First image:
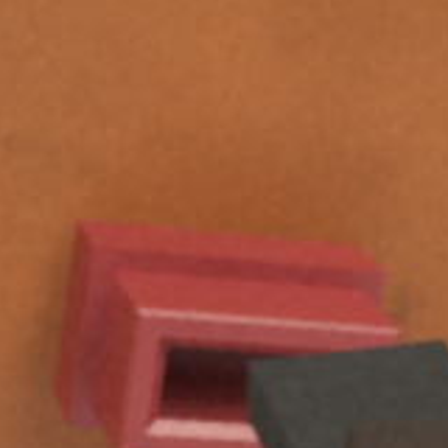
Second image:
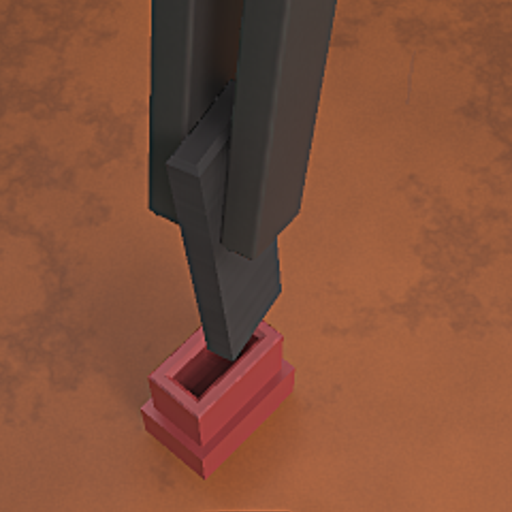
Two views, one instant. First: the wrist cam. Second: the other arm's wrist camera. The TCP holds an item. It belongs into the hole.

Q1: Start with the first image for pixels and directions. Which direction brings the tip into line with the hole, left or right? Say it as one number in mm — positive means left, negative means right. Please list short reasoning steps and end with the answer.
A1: Tip at (343, 375), hole at (261, 392)
Gap along the axis ≈ 20.8 mm
Pushed straight in, it lands at (281, 302)
Its miss has a component of 21.9 px right
Scale that way ≈ 11.13 px/mm
Offset = 21.9 / 11.13 = 2.0 mm
So: 2.0
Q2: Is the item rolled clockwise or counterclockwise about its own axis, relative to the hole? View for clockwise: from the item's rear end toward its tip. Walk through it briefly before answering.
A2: Across its tip, its midline runs from (256, 386) to (429, 365)
Matched to the hole, that would run from (257, 369) to (427, 381)
So it's rolled about 11° counterclockwise
So: Counterclockwise
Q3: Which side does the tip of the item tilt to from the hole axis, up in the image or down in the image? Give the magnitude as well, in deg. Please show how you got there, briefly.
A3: Tip at (343, 375)
10 mm back along its center line: (377, 430)
If it were straight, that would be at (378, 416)
The difference has a component of 13.4 px down in the image
At about 12.58 px/mm, that's 13.4 / 12.58 = 1.1 mm
Its rear end leans asin(1.1 / 10) = 6° that way, so its tip points up in the image
So: 6° up
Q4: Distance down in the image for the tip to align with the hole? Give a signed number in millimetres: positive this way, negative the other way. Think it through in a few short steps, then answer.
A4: Tip at (343, 375), hole at (261, 392)
Gap along the axis ≈ 20.8 mm
Pushed straight in, it lands at (281, 302)
Its miss has a component of 88.4 px up in the image
Scale that way ≈ 10.82 px/mm
Offset = 88.4 / 10.82 = 8.2 mm
So: 8.2
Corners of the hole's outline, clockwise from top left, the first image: (169, 349), (361, 363), (349, 435), (159, 423)
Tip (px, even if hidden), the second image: (245, 323)
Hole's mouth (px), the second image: (215, 355)
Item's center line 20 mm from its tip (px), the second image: (233, 243)
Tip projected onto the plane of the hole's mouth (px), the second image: (246, 383)
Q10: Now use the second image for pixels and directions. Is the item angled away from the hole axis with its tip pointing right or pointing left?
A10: Right
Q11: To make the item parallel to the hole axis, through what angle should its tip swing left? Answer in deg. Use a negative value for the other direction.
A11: 5
